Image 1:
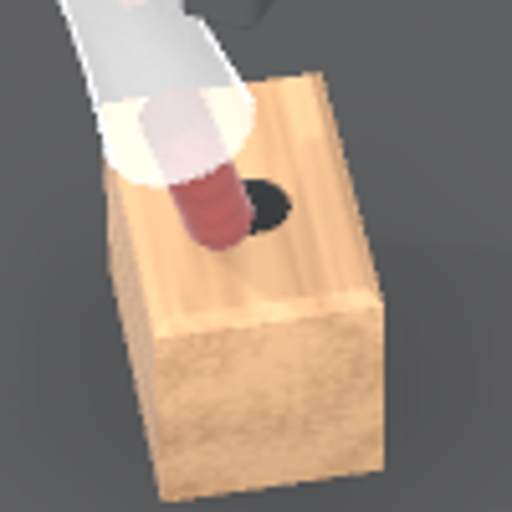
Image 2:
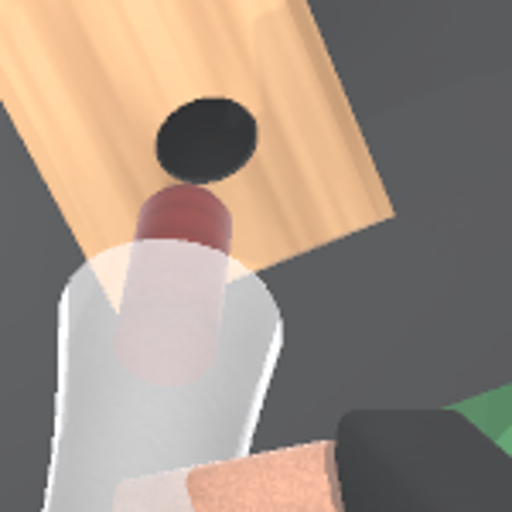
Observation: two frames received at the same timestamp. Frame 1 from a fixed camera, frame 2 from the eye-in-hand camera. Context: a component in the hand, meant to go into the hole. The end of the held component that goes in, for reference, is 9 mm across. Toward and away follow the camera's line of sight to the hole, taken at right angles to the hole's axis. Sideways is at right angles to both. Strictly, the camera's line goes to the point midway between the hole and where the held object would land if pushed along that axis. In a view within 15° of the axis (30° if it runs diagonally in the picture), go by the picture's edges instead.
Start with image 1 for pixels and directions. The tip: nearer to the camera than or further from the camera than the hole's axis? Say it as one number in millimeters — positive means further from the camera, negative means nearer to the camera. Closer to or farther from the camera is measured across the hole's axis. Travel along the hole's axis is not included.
-6.1
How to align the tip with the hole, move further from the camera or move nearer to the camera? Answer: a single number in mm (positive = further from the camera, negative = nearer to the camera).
6.1
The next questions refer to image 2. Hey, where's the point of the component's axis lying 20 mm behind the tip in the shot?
[166, 336]
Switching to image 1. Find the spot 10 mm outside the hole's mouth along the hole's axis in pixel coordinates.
[251, 151]
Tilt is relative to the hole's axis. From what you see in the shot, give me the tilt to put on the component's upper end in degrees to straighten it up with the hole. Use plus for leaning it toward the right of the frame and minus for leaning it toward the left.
16.2°
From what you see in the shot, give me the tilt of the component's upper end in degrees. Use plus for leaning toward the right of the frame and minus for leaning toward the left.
-16.2°
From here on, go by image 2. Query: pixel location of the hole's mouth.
[206, 141]
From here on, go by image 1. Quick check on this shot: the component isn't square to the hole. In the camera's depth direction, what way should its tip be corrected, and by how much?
Away from the camera, 2.6°
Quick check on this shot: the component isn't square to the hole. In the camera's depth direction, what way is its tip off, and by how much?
Toward the camera, 2.6°
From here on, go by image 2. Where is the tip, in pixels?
[186, 212]
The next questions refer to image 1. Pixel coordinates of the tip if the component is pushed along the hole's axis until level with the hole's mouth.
[224, 241]
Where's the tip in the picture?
[224, 230]
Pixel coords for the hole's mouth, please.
[252, 206]
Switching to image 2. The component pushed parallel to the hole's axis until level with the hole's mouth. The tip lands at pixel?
[182, 201]
